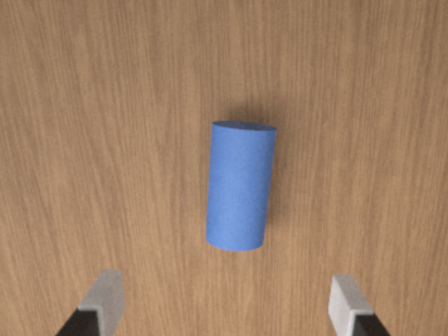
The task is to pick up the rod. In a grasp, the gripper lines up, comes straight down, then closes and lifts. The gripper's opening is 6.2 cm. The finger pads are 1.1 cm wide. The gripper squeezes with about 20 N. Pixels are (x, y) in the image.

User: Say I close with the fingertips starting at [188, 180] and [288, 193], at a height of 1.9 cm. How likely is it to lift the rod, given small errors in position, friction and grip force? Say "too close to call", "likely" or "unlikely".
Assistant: likely
